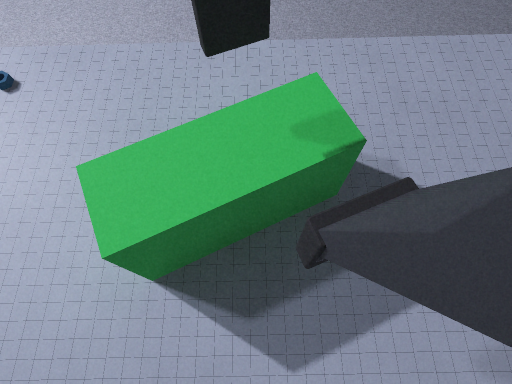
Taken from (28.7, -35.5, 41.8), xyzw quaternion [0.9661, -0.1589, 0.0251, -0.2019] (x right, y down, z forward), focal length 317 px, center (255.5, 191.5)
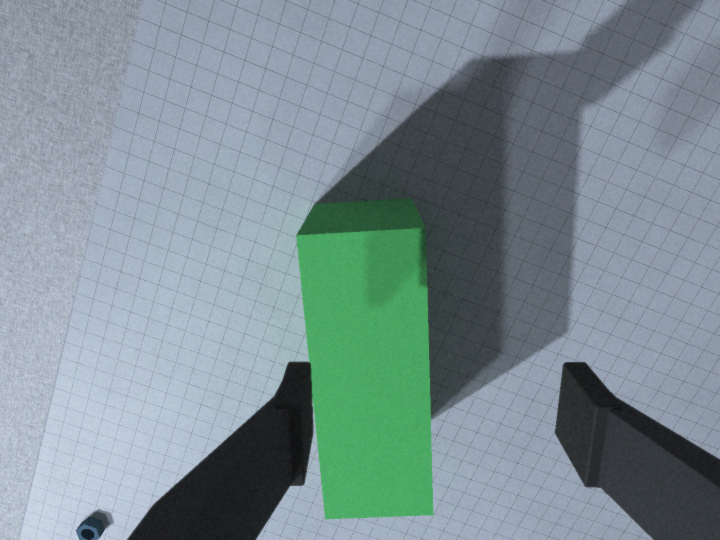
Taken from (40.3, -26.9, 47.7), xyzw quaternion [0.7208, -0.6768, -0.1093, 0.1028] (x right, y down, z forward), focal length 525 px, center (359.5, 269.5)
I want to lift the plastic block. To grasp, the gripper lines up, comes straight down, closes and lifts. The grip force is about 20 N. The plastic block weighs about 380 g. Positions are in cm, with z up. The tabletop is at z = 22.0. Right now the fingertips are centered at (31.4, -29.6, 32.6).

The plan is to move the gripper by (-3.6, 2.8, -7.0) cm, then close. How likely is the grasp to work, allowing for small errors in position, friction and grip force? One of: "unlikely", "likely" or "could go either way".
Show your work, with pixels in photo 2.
Open fingertips: (266, 383) and (435, 384)
Their height above the table: 3.6 cm
Way in: clear.
The fingers overlap it by 3.1 cm from their tips.
Width at the pads: 4.8 cm
Once gripped, the pads press on it head-on.
Weight: about 380 g
Center of mass: (370, 351), 1.6 cm horizontally from the middle of where it's gripped
The pads can hold that.
Answer: likely

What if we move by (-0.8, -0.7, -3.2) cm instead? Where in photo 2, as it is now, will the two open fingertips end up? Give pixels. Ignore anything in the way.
(337, 373) and (543, 373)

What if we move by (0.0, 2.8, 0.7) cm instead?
(222, 403) and (476, 404)
